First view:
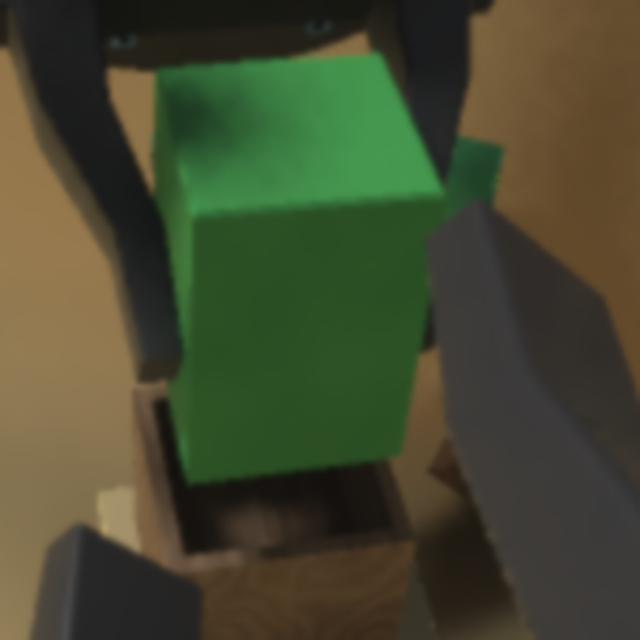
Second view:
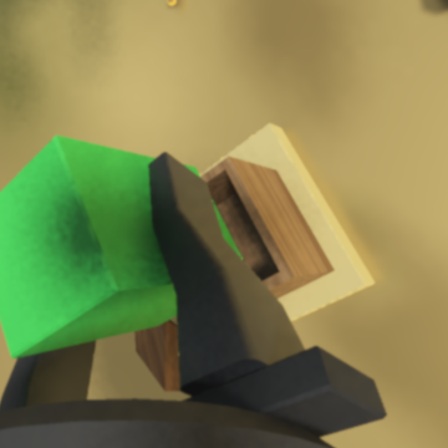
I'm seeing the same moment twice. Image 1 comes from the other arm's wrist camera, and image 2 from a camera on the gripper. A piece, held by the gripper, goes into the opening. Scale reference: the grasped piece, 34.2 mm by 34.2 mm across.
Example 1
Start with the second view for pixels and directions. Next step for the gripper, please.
It's lined up and straight, so push it straight in.

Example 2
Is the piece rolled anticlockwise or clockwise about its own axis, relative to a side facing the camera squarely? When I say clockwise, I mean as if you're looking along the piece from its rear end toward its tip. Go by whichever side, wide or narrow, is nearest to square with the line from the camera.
anticlockwise

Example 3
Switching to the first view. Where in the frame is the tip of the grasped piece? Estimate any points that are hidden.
(273, 393)

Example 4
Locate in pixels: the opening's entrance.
(268, 461)

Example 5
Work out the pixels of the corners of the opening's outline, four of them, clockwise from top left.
(150, 398), (344, 376), (394, 528), (183, 557)

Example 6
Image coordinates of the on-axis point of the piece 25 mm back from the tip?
(282, 280)

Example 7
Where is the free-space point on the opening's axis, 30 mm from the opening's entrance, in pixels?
(278, 337)

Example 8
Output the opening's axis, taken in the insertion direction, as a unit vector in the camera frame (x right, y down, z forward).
[-0.07, 0.65, 0.76]

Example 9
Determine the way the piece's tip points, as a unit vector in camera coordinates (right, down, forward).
[-0.07, 0.65, 0.76]

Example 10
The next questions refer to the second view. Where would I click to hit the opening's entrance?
(206, 246)

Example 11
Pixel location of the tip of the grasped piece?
(177, 248)

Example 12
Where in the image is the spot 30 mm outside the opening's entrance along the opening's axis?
(149, 247)

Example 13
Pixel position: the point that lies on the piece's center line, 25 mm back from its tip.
(122, 249)

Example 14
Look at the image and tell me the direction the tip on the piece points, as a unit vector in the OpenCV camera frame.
[0.64, 0.03, 0.77]

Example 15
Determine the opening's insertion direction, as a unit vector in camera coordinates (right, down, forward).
[0.64, 0.03, 0.77]

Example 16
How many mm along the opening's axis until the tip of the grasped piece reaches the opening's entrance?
16.6 mm

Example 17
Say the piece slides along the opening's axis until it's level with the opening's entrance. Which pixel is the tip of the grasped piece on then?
(206, 247)

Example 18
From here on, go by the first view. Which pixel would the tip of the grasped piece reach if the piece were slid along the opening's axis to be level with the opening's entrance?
(268, 460)
